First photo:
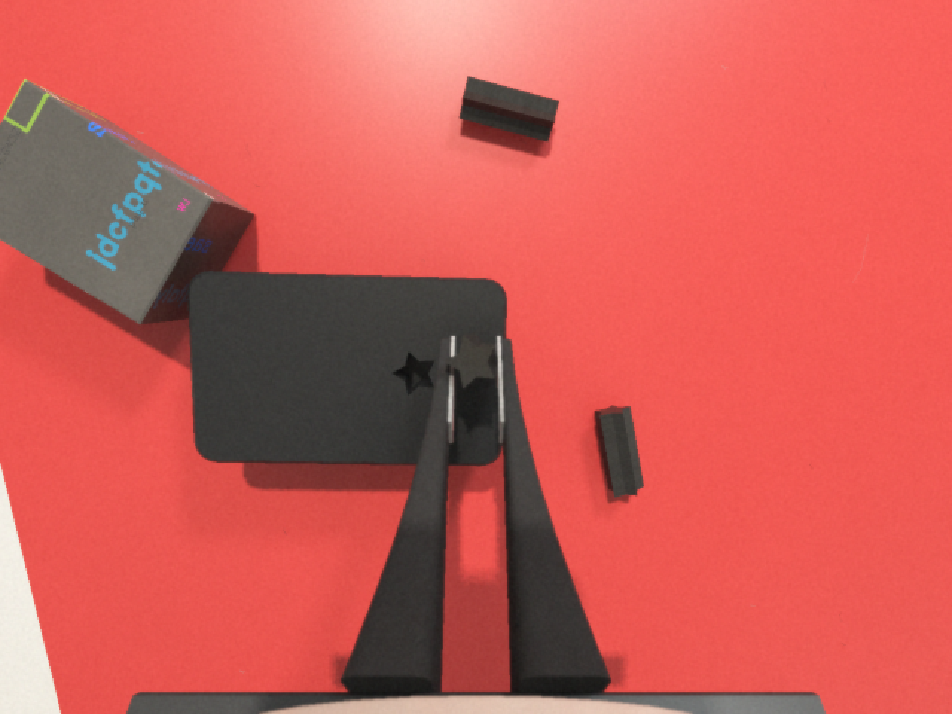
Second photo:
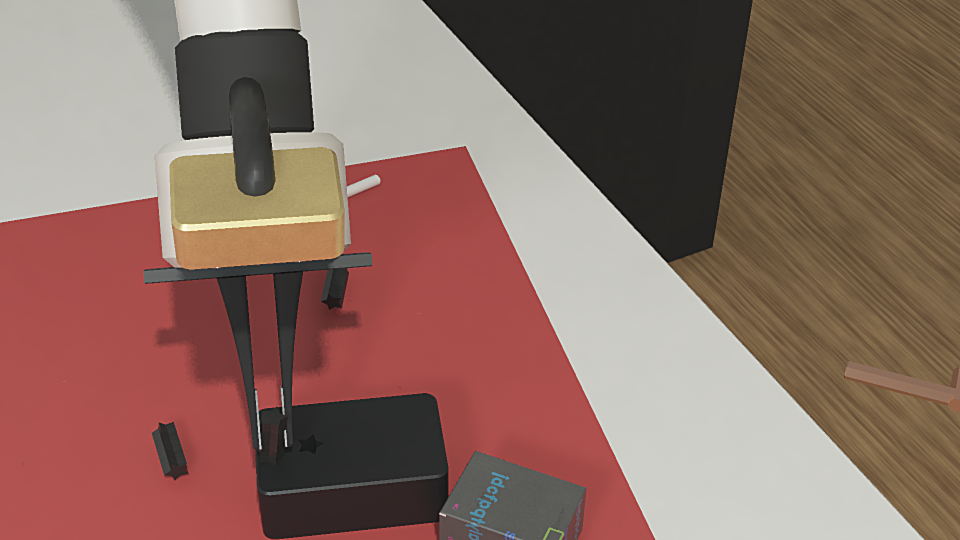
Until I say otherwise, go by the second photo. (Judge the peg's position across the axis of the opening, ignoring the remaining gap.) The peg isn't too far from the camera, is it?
No, it isn't.
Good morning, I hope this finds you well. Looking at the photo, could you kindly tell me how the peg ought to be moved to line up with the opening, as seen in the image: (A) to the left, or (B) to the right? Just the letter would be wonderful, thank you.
B
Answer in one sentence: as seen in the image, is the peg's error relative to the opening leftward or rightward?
Its error is leftward.
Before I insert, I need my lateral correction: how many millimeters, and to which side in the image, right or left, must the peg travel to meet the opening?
17.8 mm, right
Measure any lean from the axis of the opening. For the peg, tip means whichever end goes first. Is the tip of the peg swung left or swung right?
It's swung left.
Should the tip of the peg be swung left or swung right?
It should be swung right.
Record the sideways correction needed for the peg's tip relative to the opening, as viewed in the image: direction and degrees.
Right, 7°
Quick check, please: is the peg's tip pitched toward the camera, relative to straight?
No
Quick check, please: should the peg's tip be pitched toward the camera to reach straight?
Yes
